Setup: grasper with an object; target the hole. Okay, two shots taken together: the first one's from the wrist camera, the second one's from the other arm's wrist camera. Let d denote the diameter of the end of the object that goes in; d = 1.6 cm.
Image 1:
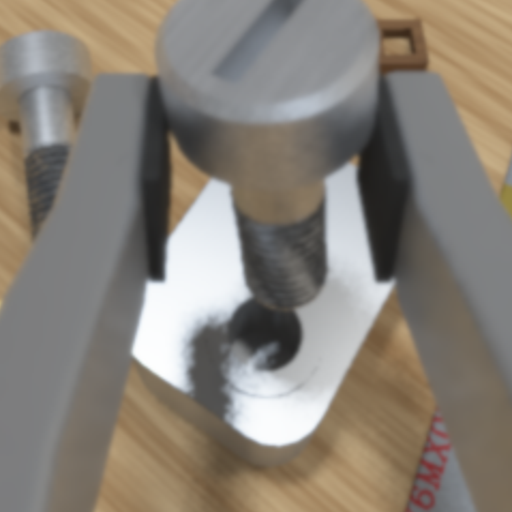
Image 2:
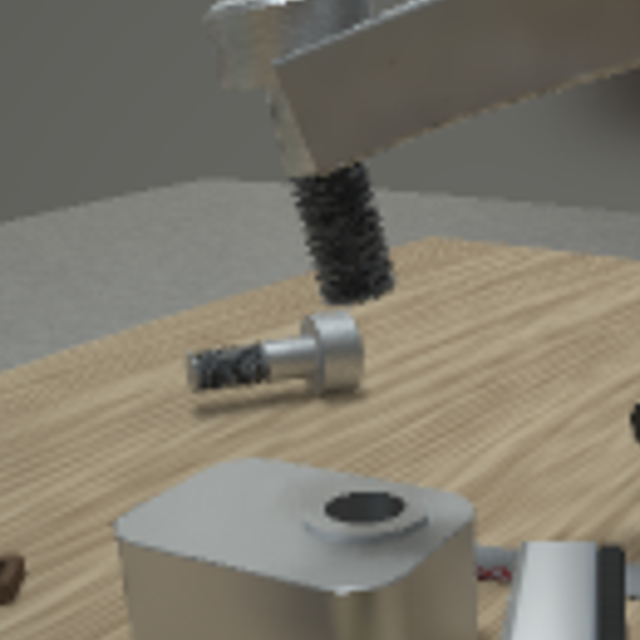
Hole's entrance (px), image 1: (265, 332)
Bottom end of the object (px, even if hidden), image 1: (285, 272)
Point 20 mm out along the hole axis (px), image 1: (269, 307)
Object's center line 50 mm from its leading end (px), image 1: (269, 90)
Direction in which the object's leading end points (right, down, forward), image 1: [0.10, 0.72, 0.69]
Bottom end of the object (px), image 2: (359, 293)
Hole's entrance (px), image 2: (365, 507)
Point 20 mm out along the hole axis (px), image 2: (360, 416)
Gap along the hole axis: 45.3 mm
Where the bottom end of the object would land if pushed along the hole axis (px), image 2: (367, 503)
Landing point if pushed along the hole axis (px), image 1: (272, 335)

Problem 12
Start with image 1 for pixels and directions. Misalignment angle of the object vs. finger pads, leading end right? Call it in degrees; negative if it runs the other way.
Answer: 6

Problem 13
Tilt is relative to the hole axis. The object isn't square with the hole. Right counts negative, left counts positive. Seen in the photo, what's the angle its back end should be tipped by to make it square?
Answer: -6°

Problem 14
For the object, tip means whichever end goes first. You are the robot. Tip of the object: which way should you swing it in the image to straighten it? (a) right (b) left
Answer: b

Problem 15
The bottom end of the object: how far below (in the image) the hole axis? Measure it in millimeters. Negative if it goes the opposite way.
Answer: 0.6

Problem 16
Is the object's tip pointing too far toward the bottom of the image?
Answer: Yes

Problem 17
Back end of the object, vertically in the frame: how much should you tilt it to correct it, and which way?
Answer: 13°, down

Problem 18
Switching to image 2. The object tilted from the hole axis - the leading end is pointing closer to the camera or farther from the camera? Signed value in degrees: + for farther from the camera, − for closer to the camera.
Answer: 6

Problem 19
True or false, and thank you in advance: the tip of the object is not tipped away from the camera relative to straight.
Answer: False

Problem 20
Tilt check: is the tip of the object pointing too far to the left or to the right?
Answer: right
